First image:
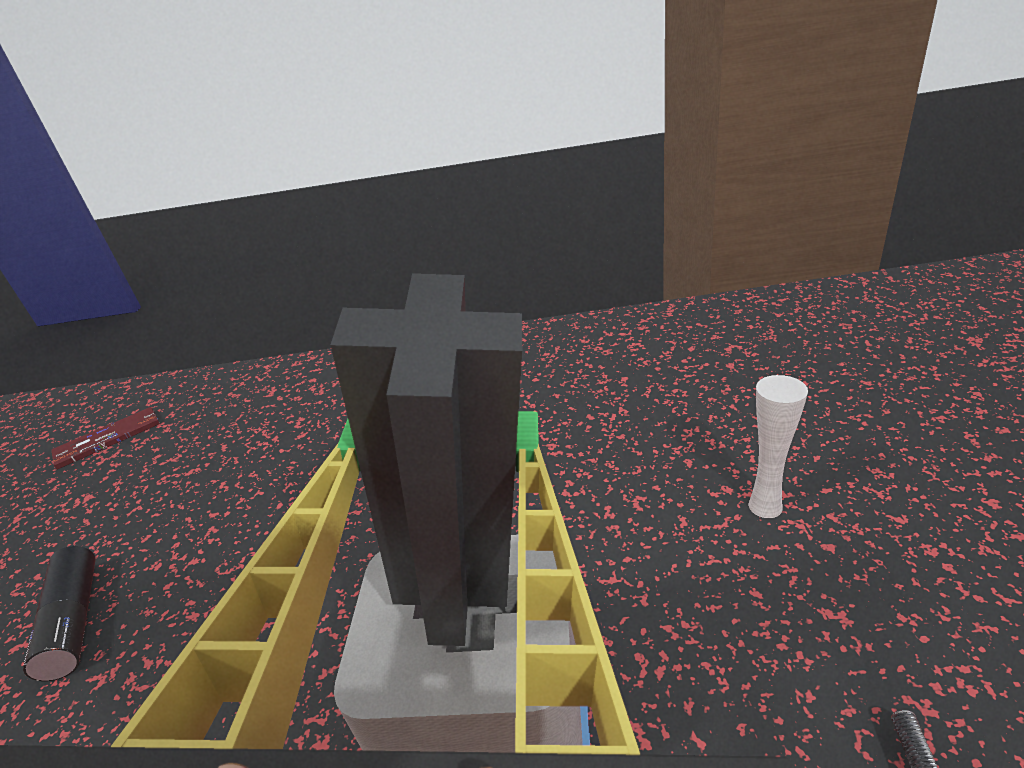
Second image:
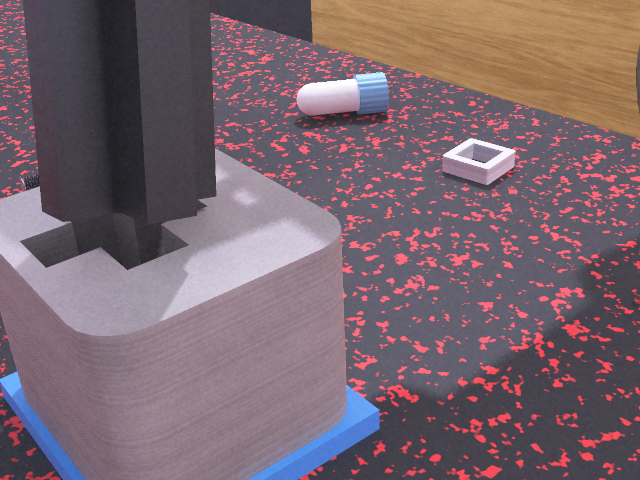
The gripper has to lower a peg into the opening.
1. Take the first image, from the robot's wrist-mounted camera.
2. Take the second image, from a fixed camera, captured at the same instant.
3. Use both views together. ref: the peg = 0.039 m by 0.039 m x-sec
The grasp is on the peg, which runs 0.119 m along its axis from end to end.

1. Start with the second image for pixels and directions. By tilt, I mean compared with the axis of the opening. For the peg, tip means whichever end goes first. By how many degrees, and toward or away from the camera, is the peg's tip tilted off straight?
13.3 degrees, toward the camera.
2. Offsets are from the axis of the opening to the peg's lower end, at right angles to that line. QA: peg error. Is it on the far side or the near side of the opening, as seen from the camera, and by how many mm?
Near side, 5.6 mm
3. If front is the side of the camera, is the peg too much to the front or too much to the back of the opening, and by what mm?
Too much to the front, 5.6 mm.
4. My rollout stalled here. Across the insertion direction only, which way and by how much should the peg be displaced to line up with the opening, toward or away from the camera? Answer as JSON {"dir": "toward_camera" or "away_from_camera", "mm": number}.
{"dir": "away_from_camera", "mm": 5.6}
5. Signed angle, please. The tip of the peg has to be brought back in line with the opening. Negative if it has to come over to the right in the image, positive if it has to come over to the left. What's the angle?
-6.2°
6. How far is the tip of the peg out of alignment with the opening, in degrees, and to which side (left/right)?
6.2 degrees, left
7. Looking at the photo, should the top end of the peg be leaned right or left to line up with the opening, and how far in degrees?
Left, 6.2°
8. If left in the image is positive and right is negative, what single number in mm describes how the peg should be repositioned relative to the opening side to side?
+4.6 mm
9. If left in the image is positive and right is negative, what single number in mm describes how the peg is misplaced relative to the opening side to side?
-4.6 mm
